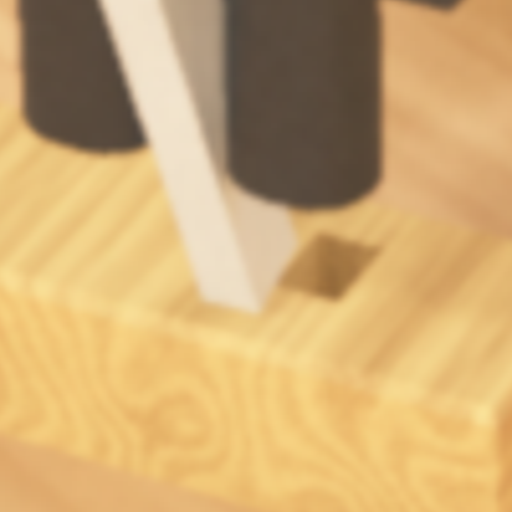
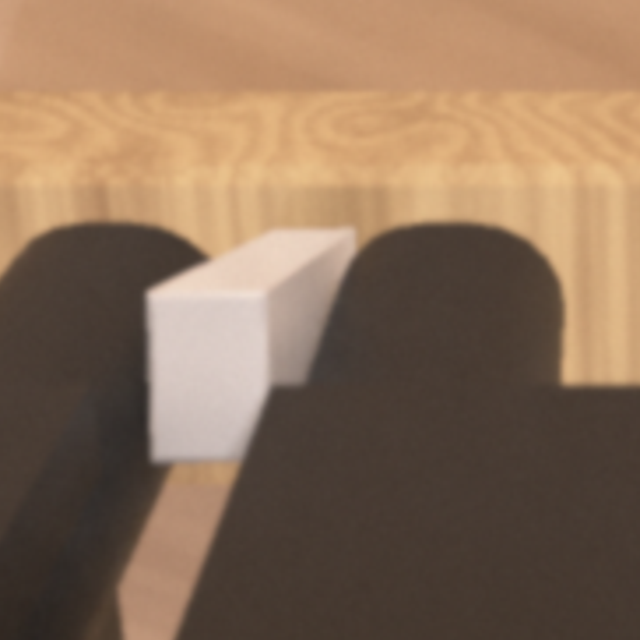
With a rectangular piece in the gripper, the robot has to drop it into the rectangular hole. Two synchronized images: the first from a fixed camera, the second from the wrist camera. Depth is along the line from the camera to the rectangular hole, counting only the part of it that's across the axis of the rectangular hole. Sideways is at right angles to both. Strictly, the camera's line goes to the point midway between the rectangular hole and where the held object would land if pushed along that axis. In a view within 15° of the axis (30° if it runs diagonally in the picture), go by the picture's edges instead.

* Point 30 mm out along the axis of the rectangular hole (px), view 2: (165, 578)
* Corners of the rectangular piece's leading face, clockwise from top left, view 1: (242, 232), (297, 245), (259, 314), (204, 301)
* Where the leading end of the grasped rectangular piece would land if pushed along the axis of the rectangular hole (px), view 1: (251, 286)
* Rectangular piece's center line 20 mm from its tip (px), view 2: (276, 320)
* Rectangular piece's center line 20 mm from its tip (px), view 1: (204, 128)
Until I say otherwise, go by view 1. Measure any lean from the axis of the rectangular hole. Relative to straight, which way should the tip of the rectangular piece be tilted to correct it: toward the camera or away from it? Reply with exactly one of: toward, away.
toward
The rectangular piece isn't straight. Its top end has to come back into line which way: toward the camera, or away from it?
away
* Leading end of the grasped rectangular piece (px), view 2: (316, 286)
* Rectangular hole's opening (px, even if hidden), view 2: (259, 350)
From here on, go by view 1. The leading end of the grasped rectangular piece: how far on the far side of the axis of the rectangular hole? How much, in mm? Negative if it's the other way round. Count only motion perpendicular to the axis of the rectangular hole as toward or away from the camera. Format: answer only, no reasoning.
-2.9
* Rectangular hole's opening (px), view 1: (327, 266)
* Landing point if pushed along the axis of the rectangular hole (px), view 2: (319, 277)
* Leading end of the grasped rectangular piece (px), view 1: (250, 273)
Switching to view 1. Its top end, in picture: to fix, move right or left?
right
